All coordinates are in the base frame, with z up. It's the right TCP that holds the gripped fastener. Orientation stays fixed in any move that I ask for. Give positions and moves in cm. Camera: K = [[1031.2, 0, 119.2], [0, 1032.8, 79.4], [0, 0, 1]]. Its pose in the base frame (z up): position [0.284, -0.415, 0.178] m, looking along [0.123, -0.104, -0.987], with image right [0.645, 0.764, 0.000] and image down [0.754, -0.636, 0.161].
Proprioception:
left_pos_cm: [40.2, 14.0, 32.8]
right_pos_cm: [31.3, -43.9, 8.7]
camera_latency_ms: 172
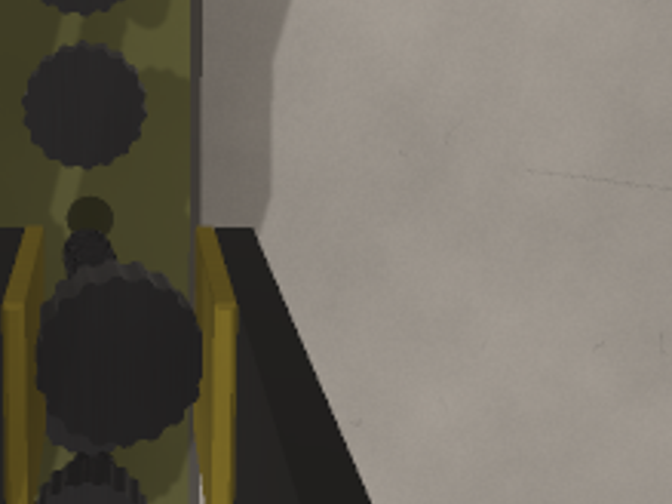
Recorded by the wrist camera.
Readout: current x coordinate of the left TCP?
40.2
